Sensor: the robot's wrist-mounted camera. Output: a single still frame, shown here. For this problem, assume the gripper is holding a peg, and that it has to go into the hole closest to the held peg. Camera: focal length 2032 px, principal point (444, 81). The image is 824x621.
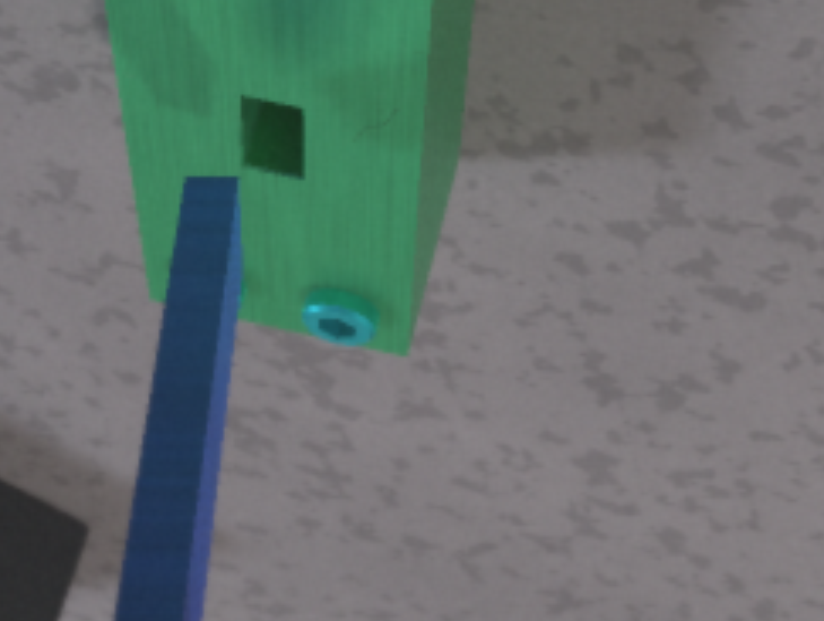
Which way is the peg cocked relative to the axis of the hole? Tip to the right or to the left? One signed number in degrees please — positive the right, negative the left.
-7
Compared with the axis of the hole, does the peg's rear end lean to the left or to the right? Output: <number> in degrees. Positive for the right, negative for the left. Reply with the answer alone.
7
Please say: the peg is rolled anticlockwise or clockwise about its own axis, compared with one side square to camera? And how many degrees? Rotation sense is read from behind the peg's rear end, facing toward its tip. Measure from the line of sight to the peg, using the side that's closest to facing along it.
Anticlockwise, 9°
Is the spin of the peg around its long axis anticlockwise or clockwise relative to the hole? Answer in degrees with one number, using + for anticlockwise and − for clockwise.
4
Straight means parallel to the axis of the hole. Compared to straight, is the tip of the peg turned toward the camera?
No
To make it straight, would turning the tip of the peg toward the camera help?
Yes
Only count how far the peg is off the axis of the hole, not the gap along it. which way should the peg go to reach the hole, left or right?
right
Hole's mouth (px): (271, 138)
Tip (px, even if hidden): (215, 219)
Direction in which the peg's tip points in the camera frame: [-0.01, -0.57, 0.82]
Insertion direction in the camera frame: [0.22, -0.80, 0.56]
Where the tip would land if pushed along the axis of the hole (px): (246, 126)
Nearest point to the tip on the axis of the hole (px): (241, 231)
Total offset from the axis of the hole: 2 mm
